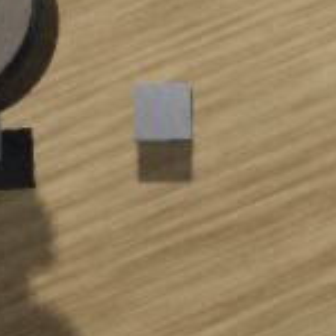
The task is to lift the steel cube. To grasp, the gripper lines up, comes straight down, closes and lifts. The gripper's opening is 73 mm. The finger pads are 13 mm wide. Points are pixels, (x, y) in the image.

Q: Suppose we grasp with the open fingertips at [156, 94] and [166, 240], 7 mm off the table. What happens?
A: A finger hits the steel cube on the way in.
